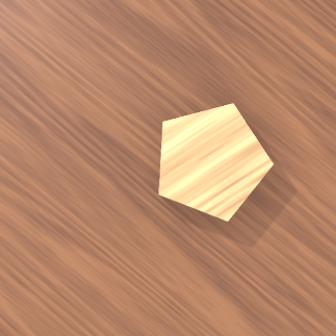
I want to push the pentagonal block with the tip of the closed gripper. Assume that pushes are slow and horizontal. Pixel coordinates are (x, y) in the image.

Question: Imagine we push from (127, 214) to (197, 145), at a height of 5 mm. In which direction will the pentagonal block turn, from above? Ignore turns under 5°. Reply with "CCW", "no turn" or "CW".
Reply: CW
